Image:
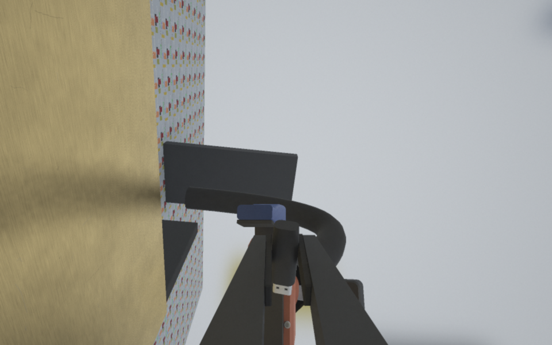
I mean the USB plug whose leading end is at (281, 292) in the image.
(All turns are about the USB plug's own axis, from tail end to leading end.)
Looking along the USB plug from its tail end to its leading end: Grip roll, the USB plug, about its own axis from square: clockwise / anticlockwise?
Clockwise
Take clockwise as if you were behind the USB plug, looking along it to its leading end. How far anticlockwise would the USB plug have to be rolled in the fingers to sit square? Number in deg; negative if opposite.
12.4
